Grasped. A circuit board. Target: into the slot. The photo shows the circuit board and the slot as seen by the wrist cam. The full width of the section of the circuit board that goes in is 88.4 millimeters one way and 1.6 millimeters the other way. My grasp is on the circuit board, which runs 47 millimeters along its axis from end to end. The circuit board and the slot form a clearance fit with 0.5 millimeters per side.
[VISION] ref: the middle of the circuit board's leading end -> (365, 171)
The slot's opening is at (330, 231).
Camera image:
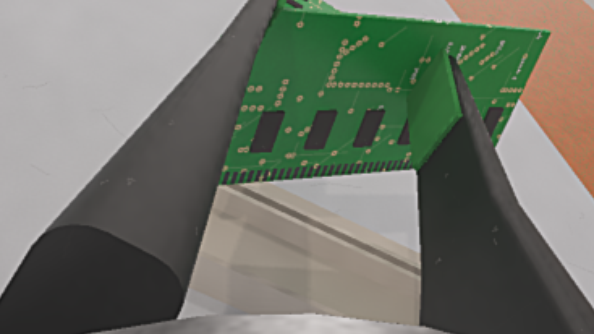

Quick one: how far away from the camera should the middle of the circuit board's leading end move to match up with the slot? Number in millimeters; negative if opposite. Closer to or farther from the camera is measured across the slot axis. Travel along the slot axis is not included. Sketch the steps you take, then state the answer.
Lower end at (365, 171), slot at (330, 231)
Gap along the axis ≈ 14.7 mm
Pushed straight in, it lands at (339, 212)
Its miss has a component of 20.0 px further from the camera
Scale that way ≈ 2.38 px/mm
Offset = 20.0 / 2.38 = 8.4 mm
Answer: -8.4

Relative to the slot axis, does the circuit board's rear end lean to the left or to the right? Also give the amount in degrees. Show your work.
Lower end at (365, 171)
30 mm back along its center line: (404, 77)
If it were straight, that would be at (422, 83)
The difference has a component of 18.5 px to the left
At about 4.0 px/mm, that's 18.5 / 4.0 = 4.6 mm
Its rear end leans asin(4.6 / 30) = 9° that way, so its lower end points to the right
Answer: 9 degrees left

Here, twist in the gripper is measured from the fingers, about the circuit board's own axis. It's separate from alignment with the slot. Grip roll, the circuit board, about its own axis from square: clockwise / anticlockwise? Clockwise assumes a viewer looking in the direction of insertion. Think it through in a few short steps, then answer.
Across its lower end, its midline runs from (213, 184) to (480, 162)
Square in the fingers, that would run from (213, 124) to (511, 217)
So it's rolled about 30° anticlockwise
Answer: anticlockwise

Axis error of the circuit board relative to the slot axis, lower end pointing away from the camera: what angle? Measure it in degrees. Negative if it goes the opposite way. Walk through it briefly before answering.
Lower end at (365, 171)
30 mm back along its center line: (404, 77)
If it were straight, that would be at (422, 83)
The difference has a component of 3.4 px nearer to the camera
At about 1.55 px/mm, that's 3.4 / 1.55 = 2.2 mm
Its rear end leans asin(2.2 / 30) = 4° that way, so its lower end points further from the camera
Answer: 4

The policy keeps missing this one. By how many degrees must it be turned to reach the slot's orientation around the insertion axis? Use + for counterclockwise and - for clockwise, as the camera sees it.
-30°

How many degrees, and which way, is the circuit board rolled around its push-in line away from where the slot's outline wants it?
30° counterclockwise.
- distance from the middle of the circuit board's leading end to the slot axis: 8.5 mm
